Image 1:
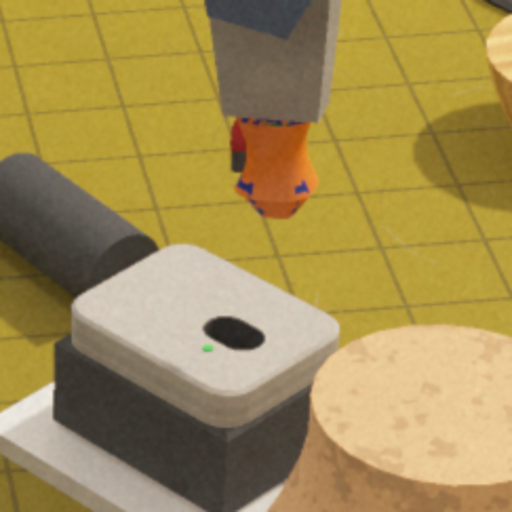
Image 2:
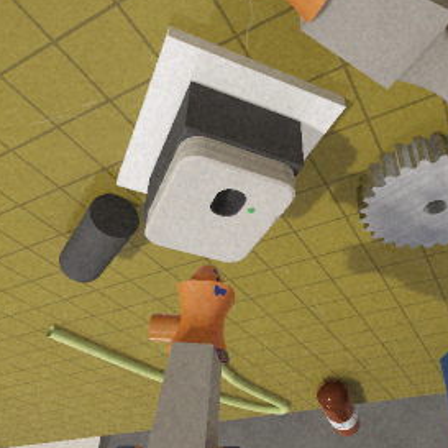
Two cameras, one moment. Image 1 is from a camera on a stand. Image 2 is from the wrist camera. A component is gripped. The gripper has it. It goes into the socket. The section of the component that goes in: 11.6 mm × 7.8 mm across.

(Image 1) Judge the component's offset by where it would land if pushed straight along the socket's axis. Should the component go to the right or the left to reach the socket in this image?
The left
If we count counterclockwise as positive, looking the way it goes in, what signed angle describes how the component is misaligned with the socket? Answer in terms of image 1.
27°
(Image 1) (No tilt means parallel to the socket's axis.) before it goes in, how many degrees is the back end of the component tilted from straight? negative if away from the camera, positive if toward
-5°
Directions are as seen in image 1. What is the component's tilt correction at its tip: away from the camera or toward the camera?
The tip needs 5° away from the camera.
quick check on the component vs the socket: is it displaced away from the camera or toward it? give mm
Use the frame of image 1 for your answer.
away from the camera, 2.0 mm
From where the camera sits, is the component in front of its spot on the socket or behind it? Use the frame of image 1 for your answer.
behind
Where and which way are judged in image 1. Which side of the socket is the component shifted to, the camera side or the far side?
The far side, 2.0 mm.
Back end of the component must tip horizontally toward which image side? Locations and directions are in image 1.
Right
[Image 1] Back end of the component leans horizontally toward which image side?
Left
